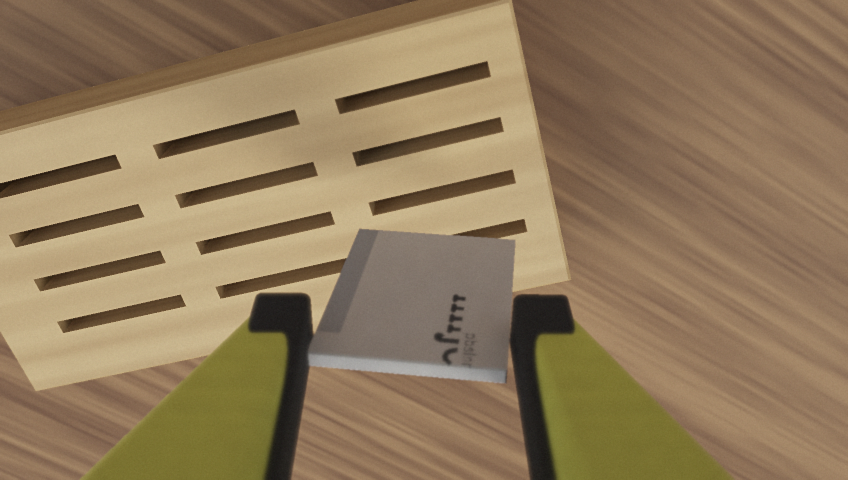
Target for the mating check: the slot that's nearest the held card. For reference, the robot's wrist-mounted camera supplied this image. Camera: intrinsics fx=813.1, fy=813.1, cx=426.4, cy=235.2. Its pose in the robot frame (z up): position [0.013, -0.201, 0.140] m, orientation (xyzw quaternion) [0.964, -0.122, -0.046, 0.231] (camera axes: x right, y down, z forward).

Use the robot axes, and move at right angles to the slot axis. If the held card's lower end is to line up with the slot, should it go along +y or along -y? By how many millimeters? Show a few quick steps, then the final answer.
Move right ≈ 0.4 mm, along [0.96, -0.29, 0.00]
Move to the far side ≈ -2.5 mm, along [-0.29, -0.96, 0.00]
y: 0.4 × -0.29 + -2.5 × -0.96 = 2.3 mm
So: 2.3 mm +y
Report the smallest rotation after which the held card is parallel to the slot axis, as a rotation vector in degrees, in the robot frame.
[0, 6, 0]
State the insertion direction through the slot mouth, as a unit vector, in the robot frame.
[0.00, 0.00, -1.00]
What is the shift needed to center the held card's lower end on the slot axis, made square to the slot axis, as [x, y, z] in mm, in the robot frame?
[1.2, 2.3, 0.0]
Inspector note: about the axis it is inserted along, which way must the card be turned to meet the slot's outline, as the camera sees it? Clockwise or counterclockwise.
counterclockwise
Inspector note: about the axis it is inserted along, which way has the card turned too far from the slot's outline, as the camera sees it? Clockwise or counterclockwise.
clockwise
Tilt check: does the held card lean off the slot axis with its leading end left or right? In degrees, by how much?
5° right
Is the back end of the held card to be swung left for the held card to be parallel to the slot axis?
No
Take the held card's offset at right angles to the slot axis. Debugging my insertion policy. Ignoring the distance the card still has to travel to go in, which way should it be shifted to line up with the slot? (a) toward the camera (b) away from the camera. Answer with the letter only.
a
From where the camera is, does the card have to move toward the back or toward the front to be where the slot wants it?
front
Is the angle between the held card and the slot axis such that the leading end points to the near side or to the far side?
Near side
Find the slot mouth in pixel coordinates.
(441, 193)
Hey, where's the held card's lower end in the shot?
(436, 239)
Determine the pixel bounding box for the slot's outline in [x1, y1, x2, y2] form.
[368, 169, 516, 215]
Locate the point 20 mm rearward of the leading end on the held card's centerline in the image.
(419, 312)
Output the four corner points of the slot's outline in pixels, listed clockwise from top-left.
(368, 202), (512, 169), (516, 183), (372, 215)
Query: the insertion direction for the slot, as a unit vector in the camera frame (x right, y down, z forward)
[0.03, -0.46, 0.89]
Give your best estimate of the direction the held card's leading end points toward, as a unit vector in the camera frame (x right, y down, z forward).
[0.13, -0.47, 0.87]
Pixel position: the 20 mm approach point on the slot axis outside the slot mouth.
(439, 250)
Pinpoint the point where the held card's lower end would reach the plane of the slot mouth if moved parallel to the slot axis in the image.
(438, 206)
